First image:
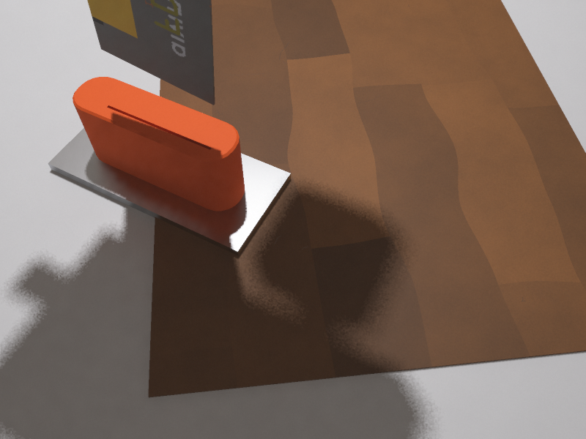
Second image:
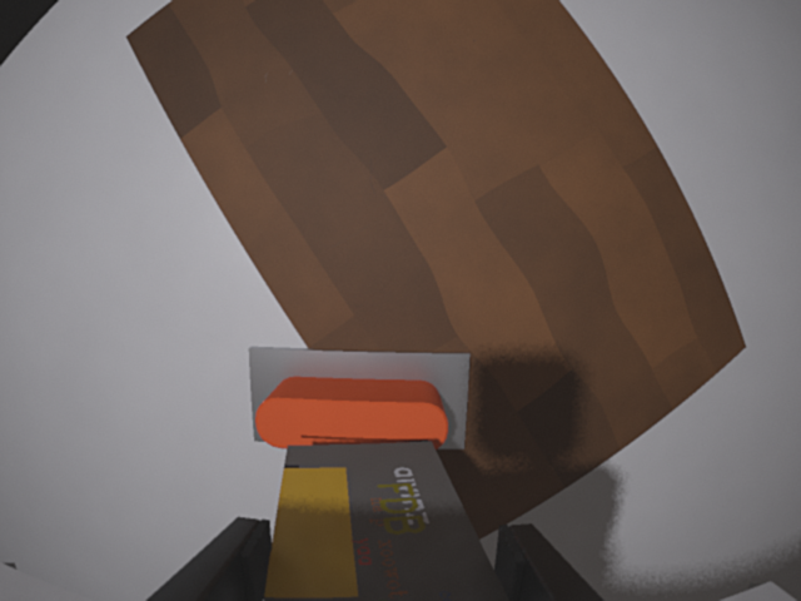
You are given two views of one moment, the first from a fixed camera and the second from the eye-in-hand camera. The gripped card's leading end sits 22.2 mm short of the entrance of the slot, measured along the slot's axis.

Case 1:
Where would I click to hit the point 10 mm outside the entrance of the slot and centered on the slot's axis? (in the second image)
(362, 448)
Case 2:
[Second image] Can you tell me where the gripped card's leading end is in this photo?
(360, 445)
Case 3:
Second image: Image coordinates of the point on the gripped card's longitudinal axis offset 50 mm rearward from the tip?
(372, 525)
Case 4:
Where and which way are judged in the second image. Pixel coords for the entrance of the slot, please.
(364, 439)
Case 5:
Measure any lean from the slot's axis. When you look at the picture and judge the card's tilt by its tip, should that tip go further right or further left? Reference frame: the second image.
The tip should go further right.
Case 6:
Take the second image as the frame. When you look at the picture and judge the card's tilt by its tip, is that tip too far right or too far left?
The tip is too far left.
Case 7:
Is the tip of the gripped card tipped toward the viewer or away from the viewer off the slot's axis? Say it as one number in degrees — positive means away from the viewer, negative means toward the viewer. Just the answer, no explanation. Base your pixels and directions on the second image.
-2
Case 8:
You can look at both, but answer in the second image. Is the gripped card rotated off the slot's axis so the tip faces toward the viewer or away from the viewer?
toward
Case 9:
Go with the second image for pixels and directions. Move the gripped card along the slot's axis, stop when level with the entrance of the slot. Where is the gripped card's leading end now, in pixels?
(364, 423)
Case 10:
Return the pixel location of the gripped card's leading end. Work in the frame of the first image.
(157, 76)
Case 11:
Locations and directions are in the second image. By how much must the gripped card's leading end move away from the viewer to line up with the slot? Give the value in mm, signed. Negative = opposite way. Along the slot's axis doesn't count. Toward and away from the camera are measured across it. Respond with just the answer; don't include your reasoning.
7.1
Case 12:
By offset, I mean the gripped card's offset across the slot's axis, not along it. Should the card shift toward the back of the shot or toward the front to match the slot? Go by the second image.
Toward the back
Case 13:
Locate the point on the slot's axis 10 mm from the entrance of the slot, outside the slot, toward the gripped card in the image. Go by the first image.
(152, 109)
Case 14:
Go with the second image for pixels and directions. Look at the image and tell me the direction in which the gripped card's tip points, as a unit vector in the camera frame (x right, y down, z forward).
[-0.15, -0.17, 0.97]
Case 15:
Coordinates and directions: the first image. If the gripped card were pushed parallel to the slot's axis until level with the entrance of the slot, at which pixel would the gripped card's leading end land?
(167, 116)
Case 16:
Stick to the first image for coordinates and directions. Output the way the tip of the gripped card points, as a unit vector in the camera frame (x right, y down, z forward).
[-0.09, 0.46, 0.88]
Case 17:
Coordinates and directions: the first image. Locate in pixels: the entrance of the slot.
(157, 126)
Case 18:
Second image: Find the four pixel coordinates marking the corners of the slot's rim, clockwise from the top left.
(303, 435), (425, 439), (425, 441), (303, 437)
